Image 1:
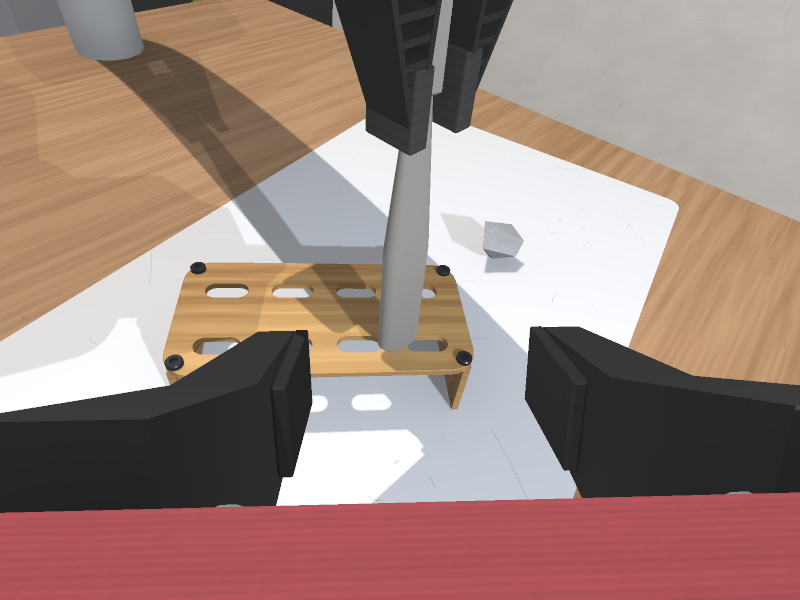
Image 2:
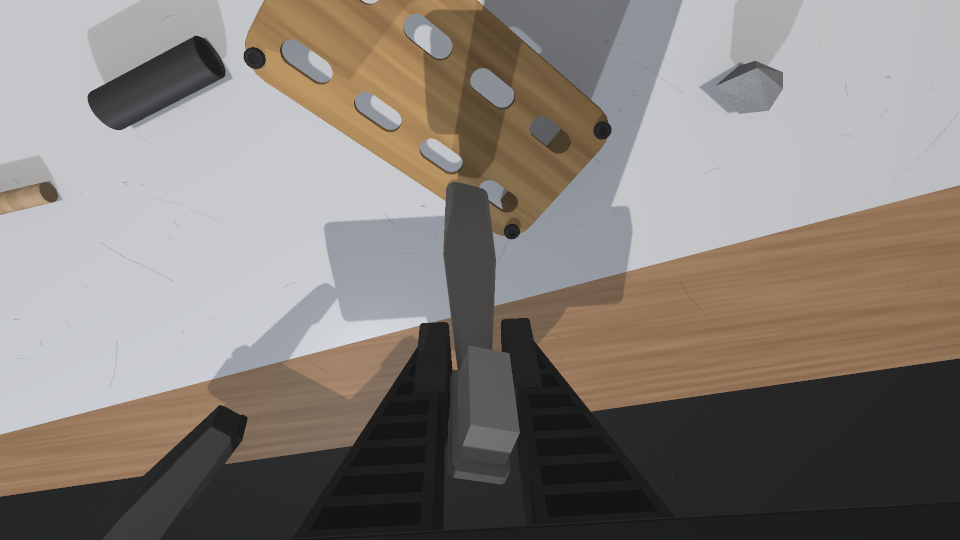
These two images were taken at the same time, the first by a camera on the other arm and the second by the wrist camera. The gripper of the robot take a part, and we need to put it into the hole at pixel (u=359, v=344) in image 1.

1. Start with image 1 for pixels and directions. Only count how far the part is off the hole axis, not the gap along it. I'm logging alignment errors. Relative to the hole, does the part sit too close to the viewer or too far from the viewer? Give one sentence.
It sits too close to the viewer.

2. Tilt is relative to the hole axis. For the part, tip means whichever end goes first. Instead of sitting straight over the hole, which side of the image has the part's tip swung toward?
Right

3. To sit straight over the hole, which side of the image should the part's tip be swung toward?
Left

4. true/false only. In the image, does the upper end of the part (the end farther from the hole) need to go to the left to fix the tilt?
false

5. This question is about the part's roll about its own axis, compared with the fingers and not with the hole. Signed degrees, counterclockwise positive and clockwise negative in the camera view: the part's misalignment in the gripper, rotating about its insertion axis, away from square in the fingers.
-17.4°

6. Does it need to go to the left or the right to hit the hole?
left

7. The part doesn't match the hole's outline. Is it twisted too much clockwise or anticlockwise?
anticlockwise

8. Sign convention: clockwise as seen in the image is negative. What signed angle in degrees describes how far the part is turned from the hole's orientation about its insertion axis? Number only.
22.6
